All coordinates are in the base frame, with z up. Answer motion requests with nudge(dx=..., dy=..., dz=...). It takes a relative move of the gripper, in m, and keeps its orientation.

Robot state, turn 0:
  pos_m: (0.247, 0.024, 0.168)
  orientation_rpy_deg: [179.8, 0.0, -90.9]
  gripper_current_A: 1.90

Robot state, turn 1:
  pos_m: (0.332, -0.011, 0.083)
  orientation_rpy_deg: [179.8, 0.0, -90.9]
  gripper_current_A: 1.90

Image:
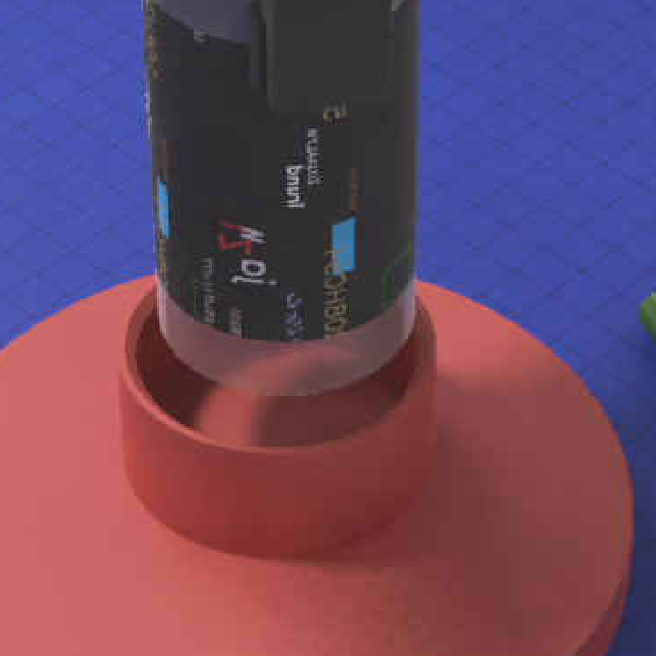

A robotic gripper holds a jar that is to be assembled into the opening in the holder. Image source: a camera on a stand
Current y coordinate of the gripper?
-0.011 m

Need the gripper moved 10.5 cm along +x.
nudge(dx=0.105, dy=0.000, dz=0.000)

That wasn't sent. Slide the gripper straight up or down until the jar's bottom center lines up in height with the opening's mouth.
nudge(dx=0.000, dy=0.000, dz=-0.006)

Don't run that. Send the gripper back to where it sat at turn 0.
nudge(dx=-0.085, dy=0.035, dz=0.085)
